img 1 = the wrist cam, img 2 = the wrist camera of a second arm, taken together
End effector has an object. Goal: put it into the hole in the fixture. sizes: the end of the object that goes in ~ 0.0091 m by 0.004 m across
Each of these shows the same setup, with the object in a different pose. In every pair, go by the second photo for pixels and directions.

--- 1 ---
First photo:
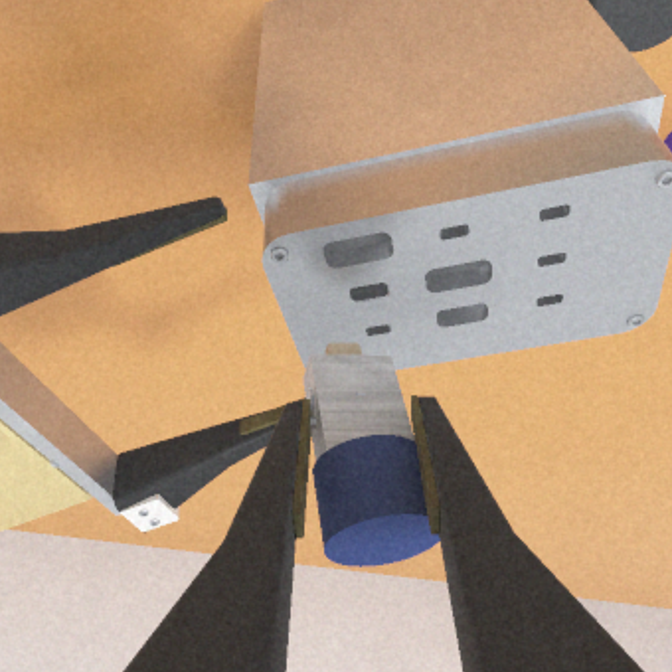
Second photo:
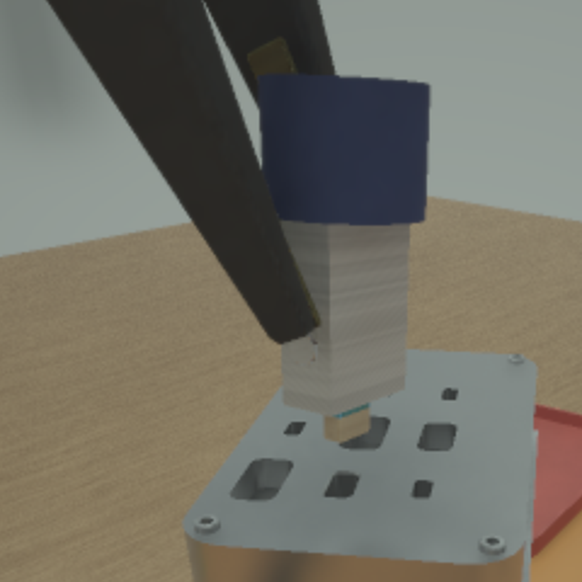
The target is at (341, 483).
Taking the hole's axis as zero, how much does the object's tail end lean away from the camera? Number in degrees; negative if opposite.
+6
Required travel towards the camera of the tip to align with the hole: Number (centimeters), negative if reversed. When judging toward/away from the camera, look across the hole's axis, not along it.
-0.95
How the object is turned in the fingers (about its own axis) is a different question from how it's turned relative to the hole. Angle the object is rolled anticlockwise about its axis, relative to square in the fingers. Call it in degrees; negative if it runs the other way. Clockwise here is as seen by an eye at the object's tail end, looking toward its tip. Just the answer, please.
-16
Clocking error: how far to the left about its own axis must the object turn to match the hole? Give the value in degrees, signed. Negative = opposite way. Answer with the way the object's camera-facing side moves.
-25
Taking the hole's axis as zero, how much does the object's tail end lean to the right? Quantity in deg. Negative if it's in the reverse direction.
+3
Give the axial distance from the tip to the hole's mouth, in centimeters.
1.45 cm

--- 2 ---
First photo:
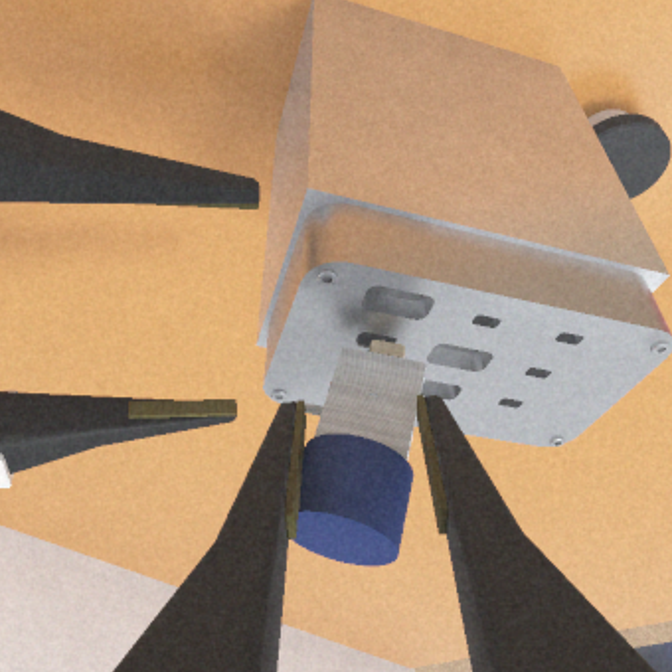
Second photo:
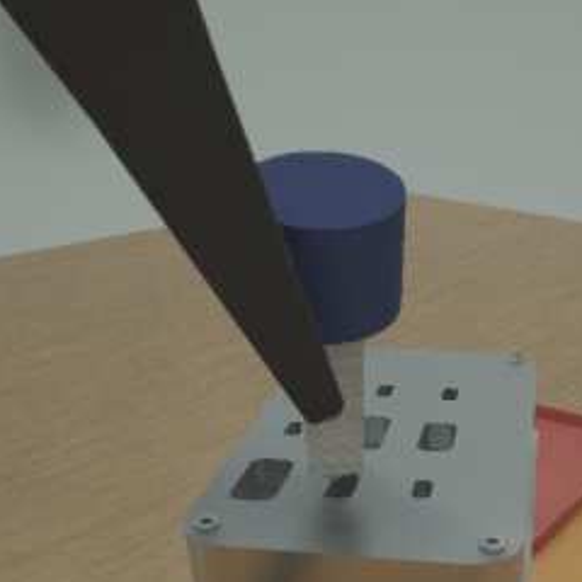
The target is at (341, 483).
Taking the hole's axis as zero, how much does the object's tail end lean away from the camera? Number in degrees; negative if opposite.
-15
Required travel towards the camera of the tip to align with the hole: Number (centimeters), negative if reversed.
+0.28
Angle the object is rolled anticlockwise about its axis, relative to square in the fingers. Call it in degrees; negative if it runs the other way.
-2
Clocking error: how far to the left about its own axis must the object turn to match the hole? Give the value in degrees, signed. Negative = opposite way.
+18
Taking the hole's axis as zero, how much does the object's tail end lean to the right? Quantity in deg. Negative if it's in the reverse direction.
+2
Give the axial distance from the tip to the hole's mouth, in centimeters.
0.30 cm
